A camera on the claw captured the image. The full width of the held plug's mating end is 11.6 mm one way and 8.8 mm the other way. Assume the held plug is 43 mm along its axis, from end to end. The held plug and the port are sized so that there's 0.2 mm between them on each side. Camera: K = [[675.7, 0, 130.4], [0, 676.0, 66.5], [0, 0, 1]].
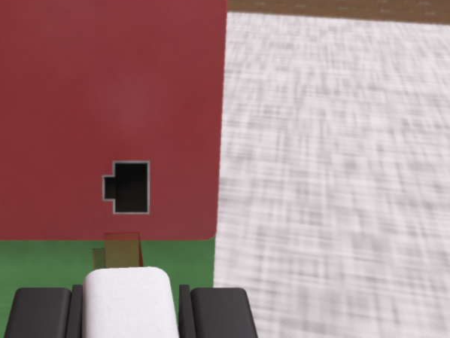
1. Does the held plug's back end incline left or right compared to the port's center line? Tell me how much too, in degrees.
4 deg right
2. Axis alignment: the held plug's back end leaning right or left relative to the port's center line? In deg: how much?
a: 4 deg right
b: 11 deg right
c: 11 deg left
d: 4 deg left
a
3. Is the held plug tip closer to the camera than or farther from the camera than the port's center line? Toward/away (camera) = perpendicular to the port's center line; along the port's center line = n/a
farther
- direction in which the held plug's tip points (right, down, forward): [-0.06, -0.34, 0.94]
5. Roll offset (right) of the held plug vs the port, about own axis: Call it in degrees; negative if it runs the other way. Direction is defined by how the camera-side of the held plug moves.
0
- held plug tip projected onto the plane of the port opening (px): (122, 209)
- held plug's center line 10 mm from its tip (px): (124, 291)
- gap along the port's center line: 17.1 mm
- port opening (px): (131, 187)
